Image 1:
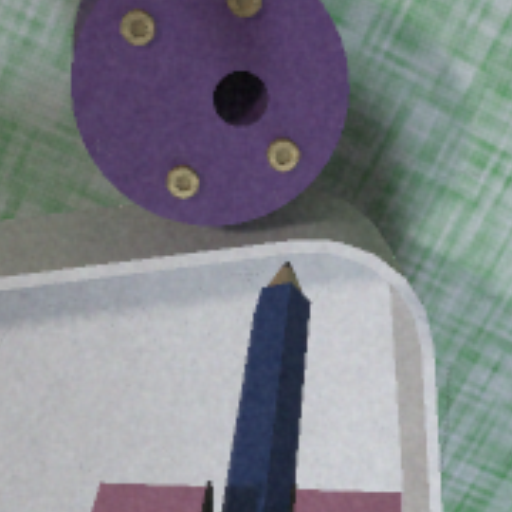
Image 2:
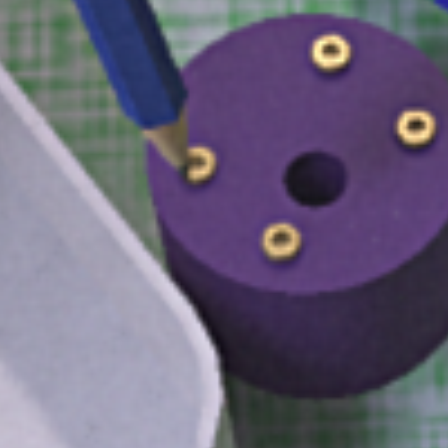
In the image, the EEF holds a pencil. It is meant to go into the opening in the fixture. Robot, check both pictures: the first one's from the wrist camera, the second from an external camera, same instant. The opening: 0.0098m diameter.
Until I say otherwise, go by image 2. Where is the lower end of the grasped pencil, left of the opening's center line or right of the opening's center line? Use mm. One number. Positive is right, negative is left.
-18.3
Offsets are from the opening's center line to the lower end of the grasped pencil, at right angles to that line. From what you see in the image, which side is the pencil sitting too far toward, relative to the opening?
The left
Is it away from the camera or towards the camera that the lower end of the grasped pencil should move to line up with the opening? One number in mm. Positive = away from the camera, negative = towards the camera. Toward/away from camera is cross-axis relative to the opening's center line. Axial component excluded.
12.3
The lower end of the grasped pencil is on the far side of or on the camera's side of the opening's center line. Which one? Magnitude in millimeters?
Camera's side, 12.3 mm
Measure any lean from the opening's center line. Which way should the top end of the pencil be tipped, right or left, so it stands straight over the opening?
It should be tipped right.
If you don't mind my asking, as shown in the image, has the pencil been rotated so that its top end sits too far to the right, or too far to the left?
Its top end sits 8° too far to the left.
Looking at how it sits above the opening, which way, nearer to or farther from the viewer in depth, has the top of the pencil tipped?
Away from the viewer
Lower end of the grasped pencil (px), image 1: (287, 263)
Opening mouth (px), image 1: (240, 99)
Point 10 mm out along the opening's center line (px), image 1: (246, 112)
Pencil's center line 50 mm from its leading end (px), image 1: (268, 413)
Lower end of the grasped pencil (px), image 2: (187, 177)
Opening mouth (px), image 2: (315, 179)
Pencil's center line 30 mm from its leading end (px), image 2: (130, 43)
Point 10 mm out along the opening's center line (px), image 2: (311, 144)
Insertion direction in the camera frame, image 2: [-0.01, 0.39, 0.92]
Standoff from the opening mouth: 26.6 mm
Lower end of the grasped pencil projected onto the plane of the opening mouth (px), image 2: (206, 268)
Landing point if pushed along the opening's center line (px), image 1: (269, 215)
